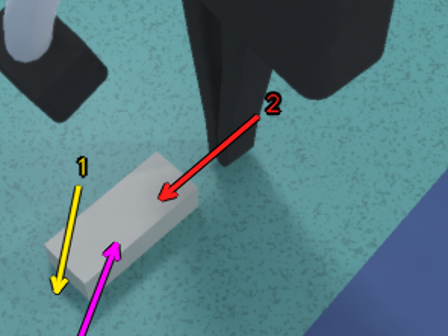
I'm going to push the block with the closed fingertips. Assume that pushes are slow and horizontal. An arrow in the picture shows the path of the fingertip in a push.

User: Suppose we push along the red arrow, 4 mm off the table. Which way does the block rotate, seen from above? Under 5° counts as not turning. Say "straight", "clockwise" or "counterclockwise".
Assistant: straight
